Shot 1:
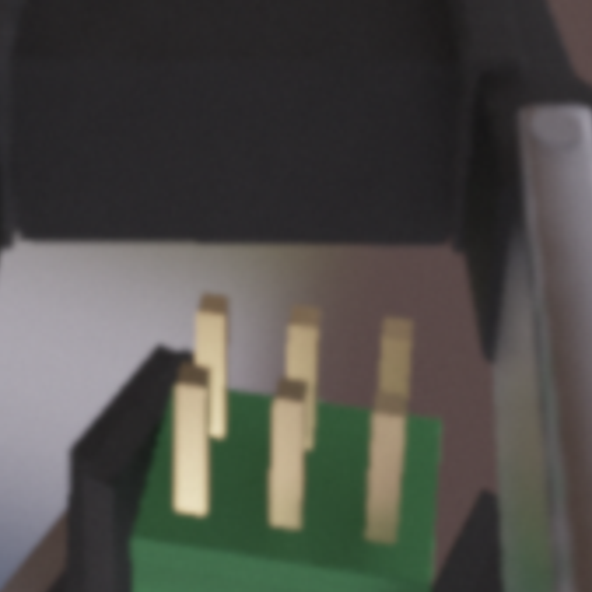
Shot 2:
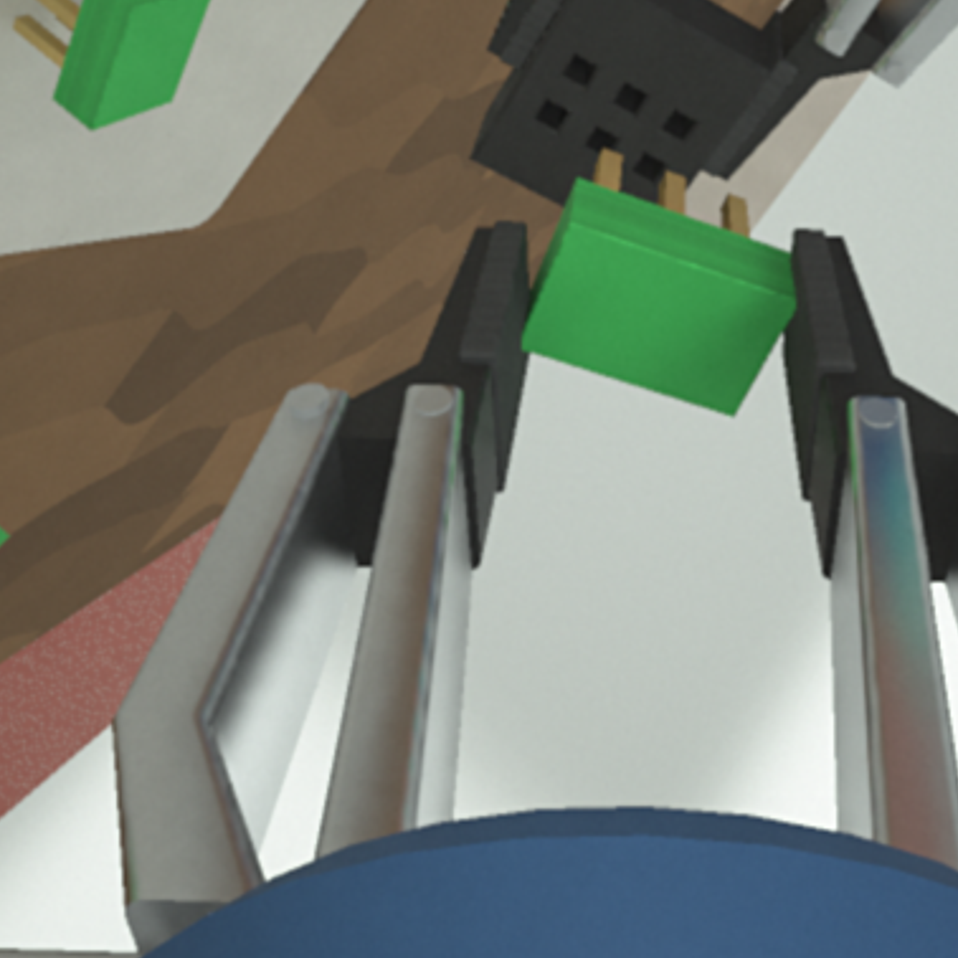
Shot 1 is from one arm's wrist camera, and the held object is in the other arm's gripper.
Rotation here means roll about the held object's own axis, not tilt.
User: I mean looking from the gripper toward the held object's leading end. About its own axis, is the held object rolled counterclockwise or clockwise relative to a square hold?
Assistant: Clockwise
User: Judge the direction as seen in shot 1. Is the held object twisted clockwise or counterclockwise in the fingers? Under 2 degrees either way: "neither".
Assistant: Counterclockwise
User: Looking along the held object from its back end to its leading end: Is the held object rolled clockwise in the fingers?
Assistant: Yes
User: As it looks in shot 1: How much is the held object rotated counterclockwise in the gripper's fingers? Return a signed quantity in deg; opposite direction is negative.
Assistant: 21
